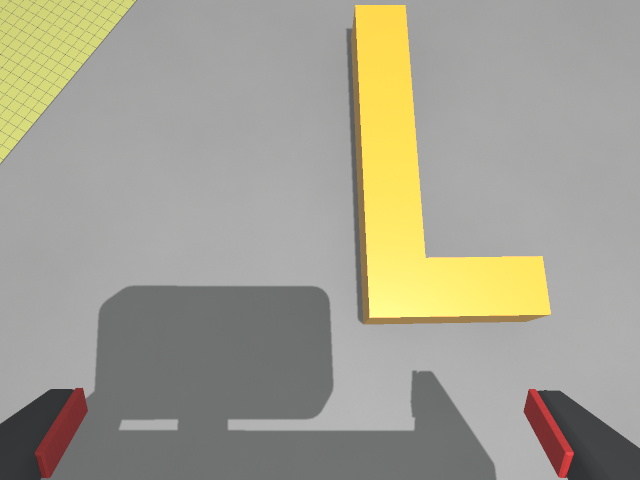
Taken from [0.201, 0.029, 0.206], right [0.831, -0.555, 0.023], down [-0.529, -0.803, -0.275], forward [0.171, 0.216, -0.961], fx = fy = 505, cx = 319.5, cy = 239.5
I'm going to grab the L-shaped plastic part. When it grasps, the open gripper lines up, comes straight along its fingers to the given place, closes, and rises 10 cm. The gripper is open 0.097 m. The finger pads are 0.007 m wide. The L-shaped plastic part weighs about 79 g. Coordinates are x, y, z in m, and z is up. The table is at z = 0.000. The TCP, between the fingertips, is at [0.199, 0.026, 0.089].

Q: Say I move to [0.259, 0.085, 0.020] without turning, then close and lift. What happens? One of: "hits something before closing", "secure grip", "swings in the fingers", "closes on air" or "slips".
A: secure grip

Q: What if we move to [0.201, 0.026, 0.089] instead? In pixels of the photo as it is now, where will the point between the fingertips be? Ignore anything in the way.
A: [313, 394]

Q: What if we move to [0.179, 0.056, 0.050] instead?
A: [200, 348]

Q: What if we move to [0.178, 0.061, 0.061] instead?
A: [180, 332]
